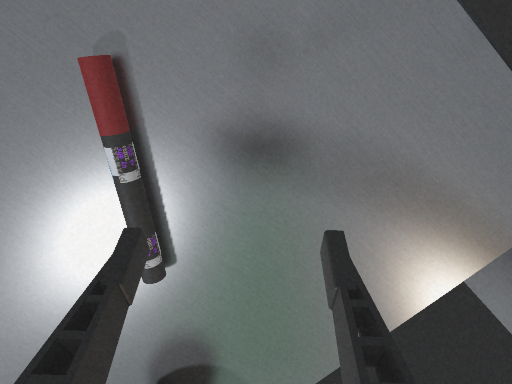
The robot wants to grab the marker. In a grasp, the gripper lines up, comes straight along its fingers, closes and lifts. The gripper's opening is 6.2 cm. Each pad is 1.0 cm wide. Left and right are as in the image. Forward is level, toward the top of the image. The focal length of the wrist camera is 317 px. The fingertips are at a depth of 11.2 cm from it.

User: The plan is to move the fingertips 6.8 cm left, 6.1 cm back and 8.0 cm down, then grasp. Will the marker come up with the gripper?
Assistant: Yes

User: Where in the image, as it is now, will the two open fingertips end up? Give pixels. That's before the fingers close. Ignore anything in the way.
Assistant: (98, 254) and (191, 255)

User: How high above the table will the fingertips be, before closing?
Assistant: 0.9 cm
